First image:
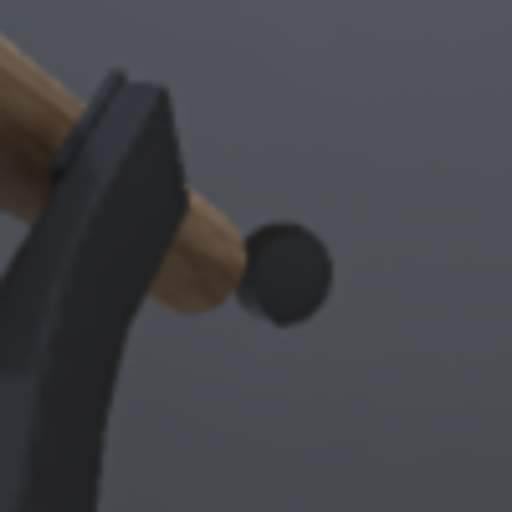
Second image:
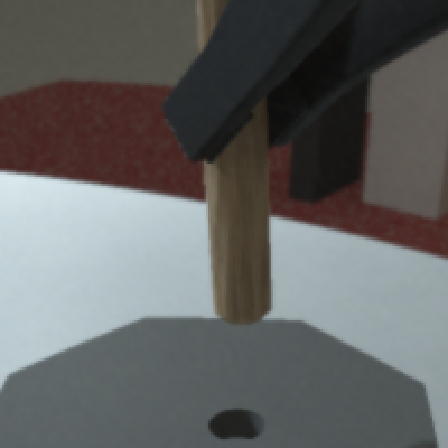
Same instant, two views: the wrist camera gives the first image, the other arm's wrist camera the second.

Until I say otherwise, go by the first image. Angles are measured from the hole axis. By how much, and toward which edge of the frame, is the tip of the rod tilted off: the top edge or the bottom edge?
6° toward the bottom edge

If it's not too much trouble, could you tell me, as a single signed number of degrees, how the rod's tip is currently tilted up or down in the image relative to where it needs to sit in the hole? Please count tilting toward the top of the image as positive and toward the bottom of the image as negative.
-6°

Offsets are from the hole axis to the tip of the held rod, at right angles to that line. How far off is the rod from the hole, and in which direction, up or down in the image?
2.1 mm down

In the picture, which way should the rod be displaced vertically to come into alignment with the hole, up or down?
Up
